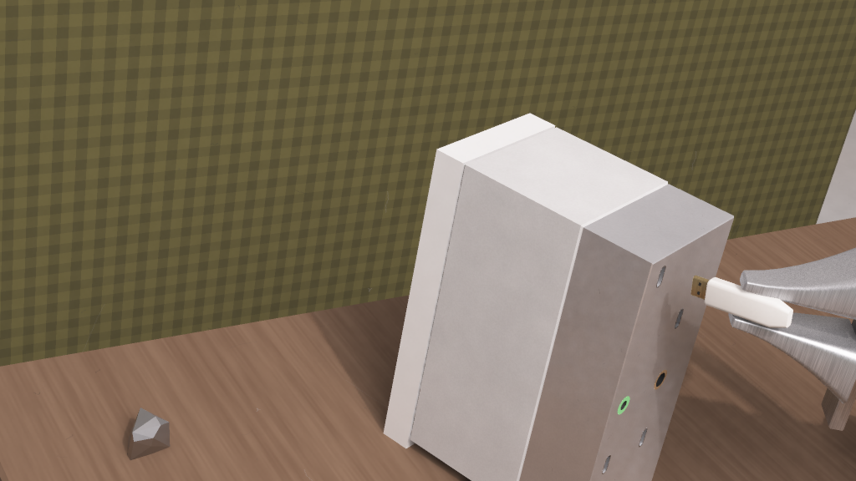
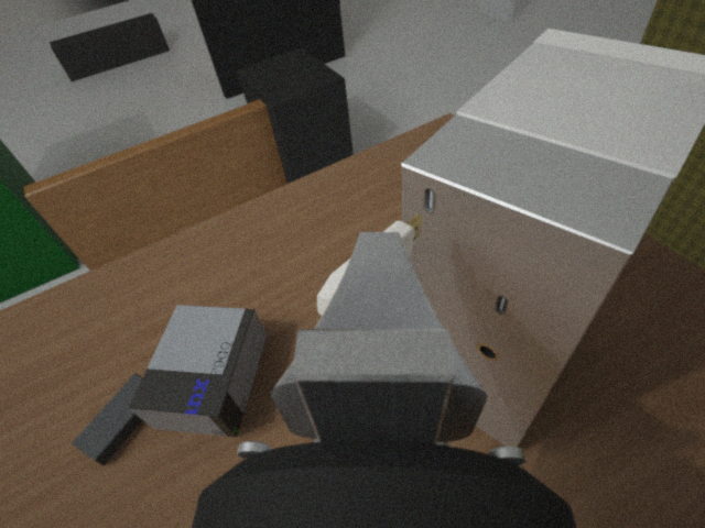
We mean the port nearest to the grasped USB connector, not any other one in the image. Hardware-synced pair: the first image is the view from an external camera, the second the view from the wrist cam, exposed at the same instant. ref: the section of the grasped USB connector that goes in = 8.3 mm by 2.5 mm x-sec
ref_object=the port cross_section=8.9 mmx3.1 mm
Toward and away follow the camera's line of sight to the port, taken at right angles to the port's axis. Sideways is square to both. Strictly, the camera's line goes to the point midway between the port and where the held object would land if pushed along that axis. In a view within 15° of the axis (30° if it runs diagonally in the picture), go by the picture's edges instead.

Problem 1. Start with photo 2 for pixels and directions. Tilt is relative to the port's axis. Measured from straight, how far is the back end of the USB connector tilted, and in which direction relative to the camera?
8°, toward the camera
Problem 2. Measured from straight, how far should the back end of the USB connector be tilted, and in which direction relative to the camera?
8°, away from the camera
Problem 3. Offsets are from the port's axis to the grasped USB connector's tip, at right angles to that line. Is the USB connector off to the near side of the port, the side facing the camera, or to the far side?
near
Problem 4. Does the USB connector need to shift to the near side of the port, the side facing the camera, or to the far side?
far
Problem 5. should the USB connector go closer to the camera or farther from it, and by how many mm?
farther from the camera, 2.9 mm
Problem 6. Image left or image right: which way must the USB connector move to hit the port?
Image left
